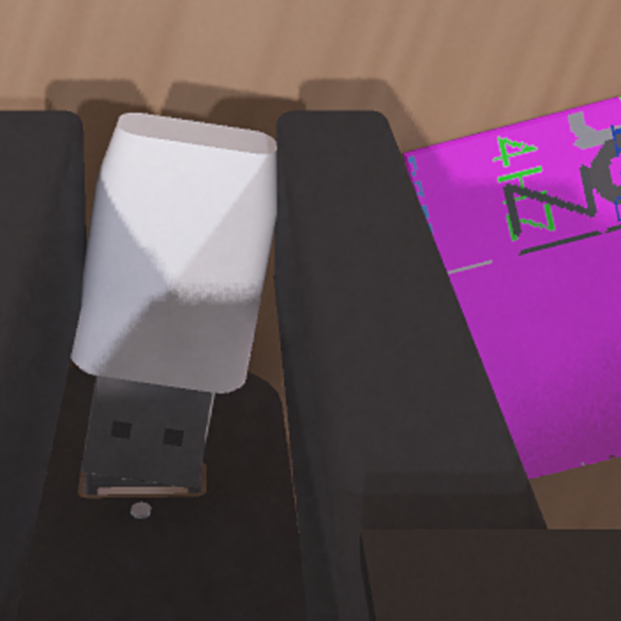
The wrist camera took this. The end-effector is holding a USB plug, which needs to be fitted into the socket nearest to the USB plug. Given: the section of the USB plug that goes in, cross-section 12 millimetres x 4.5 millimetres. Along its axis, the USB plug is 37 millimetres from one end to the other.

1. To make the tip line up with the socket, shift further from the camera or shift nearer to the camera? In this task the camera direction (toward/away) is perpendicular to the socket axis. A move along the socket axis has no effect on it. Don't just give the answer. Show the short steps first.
Tip at [140, 468], socket at [143, 479]
Gap along the axis ≈ 4.5 mm
Pushed straight in, it lands at [140, 506]
Its miss has a component of 26.8 px nearer to the camera
Scale that way ≈ 6.12 px/mm
Offset = 26.8 / 6.12 = 4.4 mm
=> Further
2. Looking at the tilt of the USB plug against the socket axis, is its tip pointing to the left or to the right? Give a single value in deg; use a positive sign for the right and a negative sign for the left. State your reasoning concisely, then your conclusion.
Tip at [140, 468]
30 mm back along its center line: [185, 202]
If it were straight, that would be at [135, 199]
The difference has a component of 50.1 px to the right
At about 10.29 px/mm, that's 50.1 / 10.29 = 4.9 mm
Its back end leans asin(4.9 / 30) = 9° that way, so its tip points to the left
=> -9
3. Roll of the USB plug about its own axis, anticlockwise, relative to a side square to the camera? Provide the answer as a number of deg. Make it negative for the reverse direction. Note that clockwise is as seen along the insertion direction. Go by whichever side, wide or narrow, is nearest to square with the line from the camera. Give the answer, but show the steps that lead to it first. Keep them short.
Across its tip, its midline runs from [82, 460] to [197, 476]
Square to the camera, that would run from [83, 458] to [197, 478]
So it's rolled about 3° anticlockwise
=> 3
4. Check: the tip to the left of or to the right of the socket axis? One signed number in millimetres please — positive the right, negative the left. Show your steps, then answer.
Tip at [140, 468], socket at [143, 479]
Gap along the axis ≈ 4.5 mm
Pushed straight in, it lands at [140, 506]
Its miss has a component of 2.7 px to the left
Scale that way ≈ 9.47 px/mm
Offset = 2.7 / 9.47 = 0.3 mm
=> -0.3
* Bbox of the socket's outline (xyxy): [82, 463, 201, 495]
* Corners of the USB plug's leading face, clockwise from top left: [84, 447], [197, 463], [197, 490], [80, 474]
